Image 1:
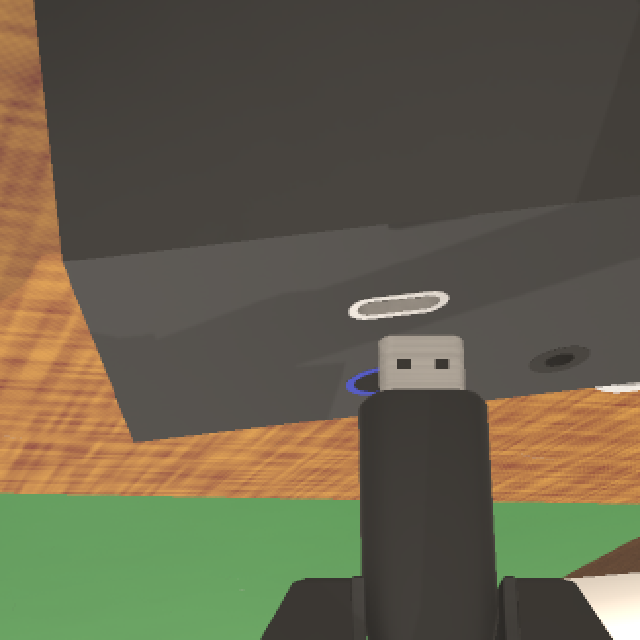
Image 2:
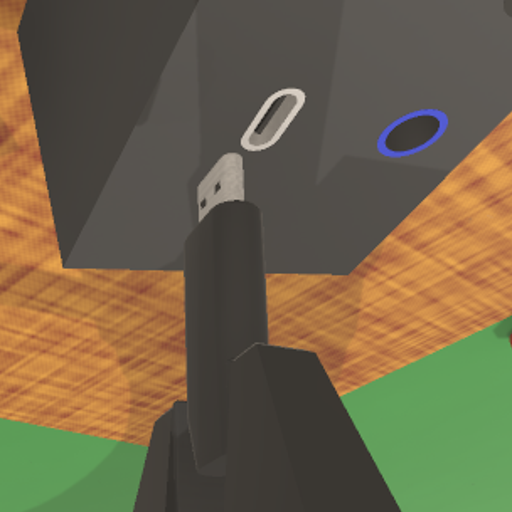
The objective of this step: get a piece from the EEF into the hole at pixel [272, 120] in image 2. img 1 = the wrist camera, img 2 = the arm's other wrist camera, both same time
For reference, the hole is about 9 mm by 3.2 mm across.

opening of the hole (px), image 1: (399,305)
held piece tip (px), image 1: (420,340)
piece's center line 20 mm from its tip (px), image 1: (427,529)
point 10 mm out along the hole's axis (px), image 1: (412,394)
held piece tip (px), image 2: (219,171)
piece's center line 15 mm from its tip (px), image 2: (223,292)
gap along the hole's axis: 8 mm
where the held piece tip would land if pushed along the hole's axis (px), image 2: (204,114)
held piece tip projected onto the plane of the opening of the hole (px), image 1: (408,262)
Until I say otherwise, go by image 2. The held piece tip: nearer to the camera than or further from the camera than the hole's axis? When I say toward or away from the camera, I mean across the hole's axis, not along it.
nearer
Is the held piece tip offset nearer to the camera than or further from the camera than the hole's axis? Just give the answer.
nearer
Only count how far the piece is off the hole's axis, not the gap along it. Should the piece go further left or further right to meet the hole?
right
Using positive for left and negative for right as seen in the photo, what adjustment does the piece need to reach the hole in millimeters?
-7 mm
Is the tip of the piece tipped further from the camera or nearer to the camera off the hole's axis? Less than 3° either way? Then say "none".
none
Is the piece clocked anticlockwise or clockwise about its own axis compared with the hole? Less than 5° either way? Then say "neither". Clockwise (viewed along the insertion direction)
neither
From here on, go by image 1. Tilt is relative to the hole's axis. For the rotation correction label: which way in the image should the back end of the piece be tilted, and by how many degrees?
Right, 6°
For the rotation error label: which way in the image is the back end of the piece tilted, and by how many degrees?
Left, 6°
